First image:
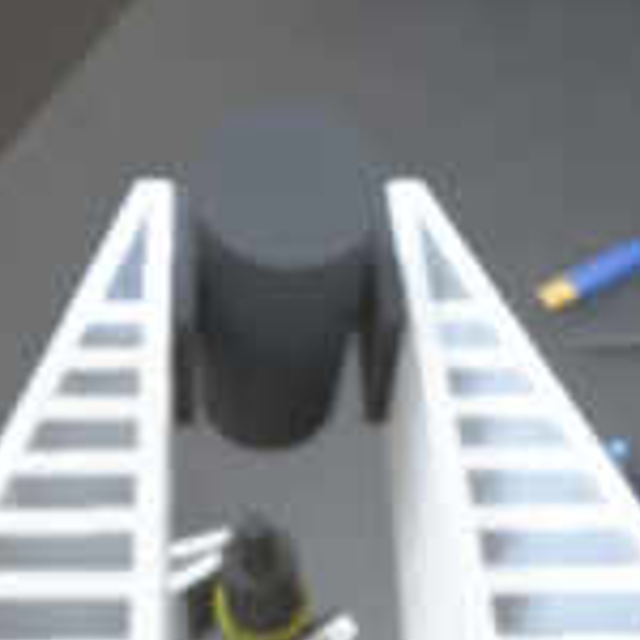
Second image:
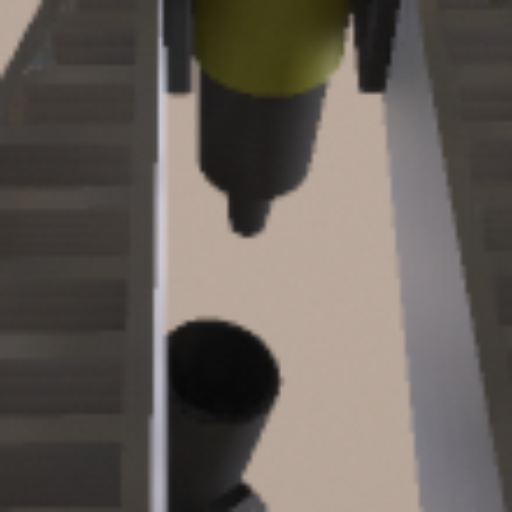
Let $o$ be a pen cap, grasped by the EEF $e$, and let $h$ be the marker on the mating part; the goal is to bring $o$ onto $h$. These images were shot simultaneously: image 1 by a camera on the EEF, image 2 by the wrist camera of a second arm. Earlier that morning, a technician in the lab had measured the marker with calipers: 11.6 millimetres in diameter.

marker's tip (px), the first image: (253, 524)
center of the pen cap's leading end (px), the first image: (267, 388)
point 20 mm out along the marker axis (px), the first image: (244, 444)
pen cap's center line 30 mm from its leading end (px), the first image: (283, 240)
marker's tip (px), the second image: (247, 223)
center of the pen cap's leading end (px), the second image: (218, 369)
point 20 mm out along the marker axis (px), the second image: (234, 342)
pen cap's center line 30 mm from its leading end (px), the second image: (167, 503)
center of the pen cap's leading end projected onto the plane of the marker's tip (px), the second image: (234, 199)
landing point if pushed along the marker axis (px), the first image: (278, 517)
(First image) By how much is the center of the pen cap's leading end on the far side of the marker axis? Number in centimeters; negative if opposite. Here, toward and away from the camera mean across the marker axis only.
0.07
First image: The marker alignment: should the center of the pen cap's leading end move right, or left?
left
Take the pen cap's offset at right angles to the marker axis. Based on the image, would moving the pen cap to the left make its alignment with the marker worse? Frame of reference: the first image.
No
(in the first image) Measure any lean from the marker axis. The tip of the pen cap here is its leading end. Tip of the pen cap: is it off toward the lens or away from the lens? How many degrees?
Away from the lens, 9°
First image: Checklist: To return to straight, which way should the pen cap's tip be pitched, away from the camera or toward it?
The tip should be pitched 9° toward the camera.
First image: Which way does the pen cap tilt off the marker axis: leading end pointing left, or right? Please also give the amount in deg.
left, 4 deg
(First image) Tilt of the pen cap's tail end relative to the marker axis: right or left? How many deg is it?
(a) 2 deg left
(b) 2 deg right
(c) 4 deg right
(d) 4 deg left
c
